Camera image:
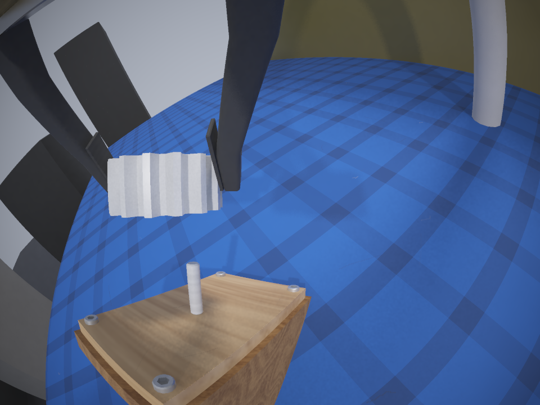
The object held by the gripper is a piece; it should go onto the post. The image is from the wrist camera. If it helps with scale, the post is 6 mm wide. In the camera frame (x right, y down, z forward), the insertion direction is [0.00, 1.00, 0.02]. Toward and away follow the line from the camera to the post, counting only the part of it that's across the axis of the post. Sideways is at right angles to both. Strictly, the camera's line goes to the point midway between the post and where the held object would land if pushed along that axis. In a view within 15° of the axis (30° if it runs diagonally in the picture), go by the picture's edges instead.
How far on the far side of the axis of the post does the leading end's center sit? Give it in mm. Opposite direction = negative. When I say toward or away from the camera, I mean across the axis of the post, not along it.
-3.5
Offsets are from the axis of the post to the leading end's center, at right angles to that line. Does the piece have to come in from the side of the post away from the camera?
No
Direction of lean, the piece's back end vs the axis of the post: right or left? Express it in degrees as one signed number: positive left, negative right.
2.2
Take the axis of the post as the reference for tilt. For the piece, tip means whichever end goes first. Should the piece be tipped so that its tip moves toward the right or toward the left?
Its tip should move toward the left.
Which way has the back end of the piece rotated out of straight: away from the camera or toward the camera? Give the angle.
Toward the camera, 3.4°
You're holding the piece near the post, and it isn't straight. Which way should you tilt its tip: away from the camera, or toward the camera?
toward
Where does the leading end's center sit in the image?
(165, 209)
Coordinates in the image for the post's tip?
(192, 263)
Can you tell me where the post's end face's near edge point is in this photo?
(193, 264)
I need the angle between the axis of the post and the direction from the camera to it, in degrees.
74.7°
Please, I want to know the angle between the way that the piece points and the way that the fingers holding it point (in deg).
50.3°
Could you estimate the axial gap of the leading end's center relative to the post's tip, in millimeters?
24.0 mm
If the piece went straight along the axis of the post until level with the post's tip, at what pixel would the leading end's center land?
(168, 266)
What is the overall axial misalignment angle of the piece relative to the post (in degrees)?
4.1°
